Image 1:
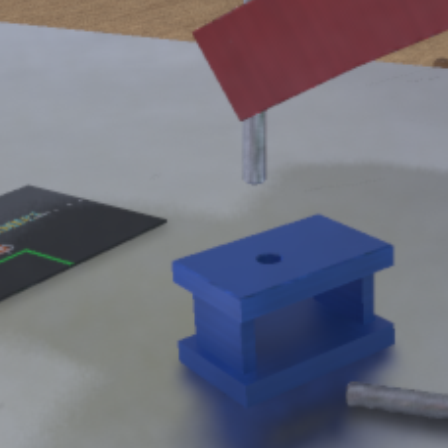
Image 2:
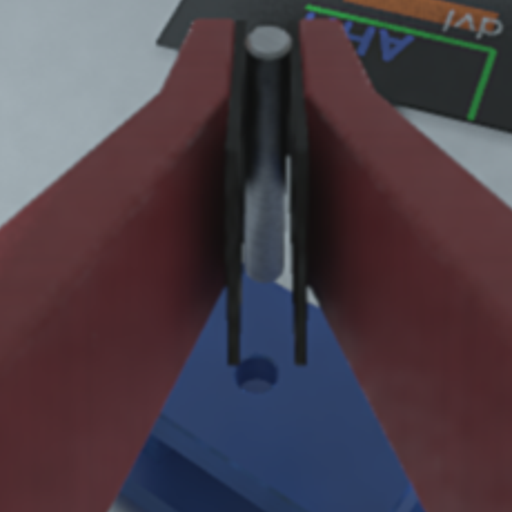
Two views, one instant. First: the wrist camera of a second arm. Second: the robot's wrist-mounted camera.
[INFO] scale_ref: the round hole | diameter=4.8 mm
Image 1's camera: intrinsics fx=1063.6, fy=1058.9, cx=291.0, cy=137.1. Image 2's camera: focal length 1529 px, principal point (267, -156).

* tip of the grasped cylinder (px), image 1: (254, 181)
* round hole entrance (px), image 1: (269, 258)
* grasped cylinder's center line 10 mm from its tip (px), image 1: (254, 129)
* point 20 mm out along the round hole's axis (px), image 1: (264, 157)
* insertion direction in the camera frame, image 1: [0.04, 0.95, 0.29]
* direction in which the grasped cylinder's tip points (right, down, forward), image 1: [-0.01, 0.95, 0.30]
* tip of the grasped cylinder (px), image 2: (264, 268)
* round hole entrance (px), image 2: (256, 373)
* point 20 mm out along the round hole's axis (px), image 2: (255, 256)
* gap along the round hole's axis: 0.015 m
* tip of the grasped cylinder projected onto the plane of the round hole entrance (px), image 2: (264, 354)
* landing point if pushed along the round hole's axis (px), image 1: (258, 255)

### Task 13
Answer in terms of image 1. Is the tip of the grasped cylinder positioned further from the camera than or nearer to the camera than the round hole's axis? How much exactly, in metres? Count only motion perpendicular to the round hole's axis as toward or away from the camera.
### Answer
further, 0.002 m

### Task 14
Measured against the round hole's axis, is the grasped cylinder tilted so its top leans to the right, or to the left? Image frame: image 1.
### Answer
right

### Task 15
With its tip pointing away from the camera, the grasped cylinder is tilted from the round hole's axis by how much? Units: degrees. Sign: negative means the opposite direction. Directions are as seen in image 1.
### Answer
1

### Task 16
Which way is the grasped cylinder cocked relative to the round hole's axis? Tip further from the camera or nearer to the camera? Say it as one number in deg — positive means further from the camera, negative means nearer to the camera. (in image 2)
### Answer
3

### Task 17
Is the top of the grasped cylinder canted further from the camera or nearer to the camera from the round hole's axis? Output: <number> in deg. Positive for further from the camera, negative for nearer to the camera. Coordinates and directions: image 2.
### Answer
-3
